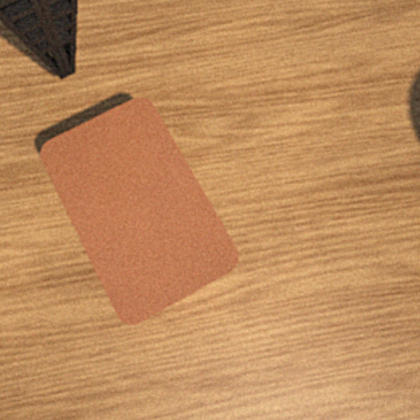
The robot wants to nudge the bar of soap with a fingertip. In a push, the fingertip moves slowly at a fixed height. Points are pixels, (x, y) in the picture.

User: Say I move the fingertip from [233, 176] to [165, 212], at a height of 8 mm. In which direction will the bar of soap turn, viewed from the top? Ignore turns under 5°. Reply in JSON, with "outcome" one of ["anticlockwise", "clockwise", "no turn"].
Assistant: {"outcome": "clockwise"}
